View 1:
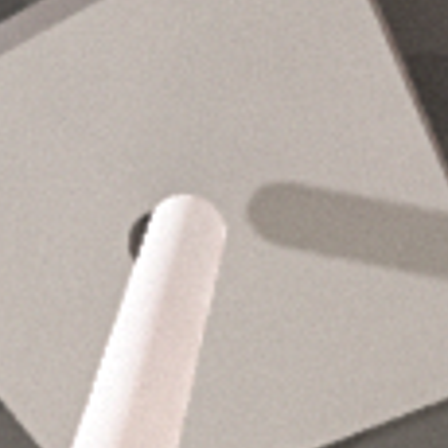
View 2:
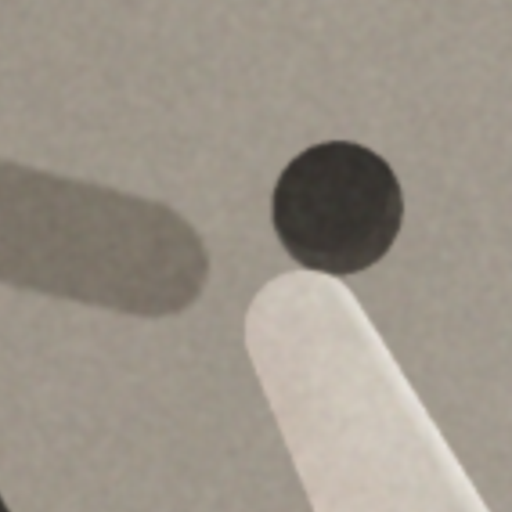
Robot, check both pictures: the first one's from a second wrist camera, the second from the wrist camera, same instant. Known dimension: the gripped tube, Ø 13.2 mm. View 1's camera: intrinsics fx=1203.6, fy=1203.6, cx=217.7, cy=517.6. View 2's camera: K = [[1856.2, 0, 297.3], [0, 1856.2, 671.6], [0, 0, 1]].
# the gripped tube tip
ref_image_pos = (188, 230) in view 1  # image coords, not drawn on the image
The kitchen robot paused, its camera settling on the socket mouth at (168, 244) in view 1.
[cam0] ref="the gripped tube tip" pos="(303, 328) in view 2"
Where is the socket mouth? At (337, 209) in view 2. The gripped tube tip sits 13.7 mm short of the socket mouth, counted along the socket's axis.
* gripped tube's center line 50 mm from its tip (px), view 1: (144, 384)
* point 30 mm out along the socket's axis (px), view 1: (161, 336)
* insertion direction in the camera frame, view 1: [0.01, -0.69, 0.72]
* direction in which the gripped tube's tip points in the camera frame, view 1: [0.11, -0.63, 0.77]
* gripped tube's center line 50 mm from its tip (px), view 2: (390, 497)
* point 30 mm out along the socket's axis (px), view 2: (359, 254)
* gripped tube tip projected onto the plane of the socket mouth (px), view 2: (296, 304)
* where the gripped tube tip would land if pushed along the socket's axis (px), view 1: (189, 191)

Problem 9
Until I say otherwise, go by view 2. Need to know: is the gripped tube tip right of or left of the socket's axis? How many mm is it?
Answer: left, 5 mm

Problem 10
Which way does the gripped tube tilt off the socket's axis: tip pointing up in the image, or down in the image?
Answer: up

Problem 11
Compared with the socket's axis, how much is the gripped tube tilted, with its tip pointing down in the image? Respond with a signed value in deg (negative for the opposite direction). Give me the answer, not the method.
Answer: -5.1

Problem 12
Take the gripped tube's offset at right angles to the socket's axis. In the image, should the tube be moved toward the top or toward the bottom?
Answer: Top

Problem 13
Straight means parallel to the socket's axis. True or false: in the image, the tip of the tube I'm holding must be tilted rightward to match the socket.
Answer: True
